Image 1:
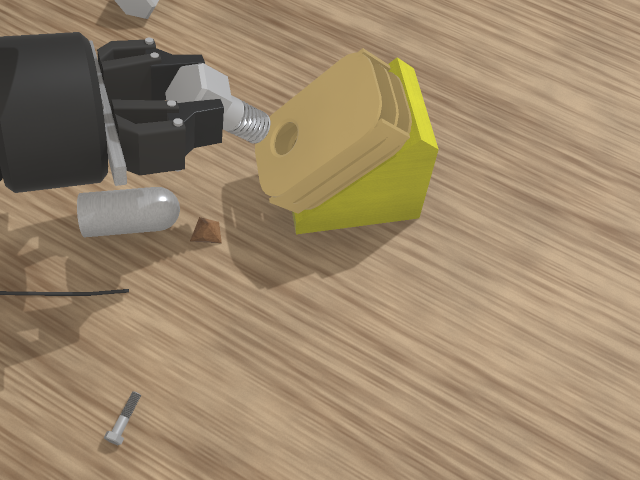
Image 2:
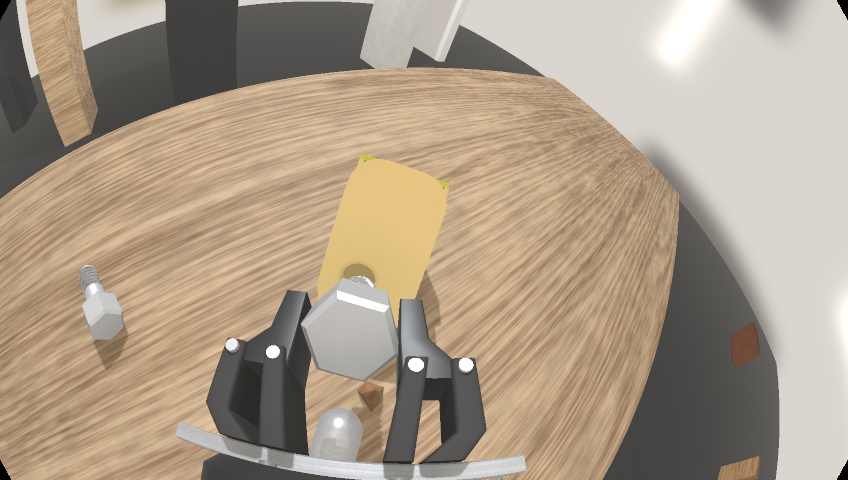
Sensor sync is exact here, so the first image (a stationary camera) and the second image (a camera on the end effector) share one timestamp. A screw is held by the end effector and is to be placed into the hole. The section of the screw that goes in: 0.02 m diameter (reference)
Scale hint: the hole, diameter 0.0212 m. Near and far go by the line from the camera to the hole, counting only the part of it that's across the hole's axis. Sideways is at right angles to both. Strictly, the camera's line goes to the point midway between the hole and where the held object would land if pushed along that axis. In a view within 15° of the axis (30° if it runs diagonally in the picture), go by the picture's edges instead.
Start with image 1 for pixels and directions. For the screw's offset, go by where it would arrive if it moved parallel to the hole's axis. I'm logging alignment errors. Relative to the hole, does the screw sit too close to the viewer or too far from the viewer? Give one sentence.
It sits too close to the viewer.

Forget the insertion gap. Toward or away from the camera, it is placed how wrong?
Too much toward the camera

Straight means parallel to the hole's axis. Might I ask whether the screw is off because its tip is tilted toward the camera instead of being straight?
No

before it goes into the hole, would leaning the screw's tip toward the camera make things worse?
no

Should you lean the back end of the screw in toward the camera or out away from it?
away

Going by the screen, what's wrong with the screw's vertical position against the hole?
It's low

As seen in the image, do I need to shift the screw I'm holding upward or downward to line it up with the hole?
upward
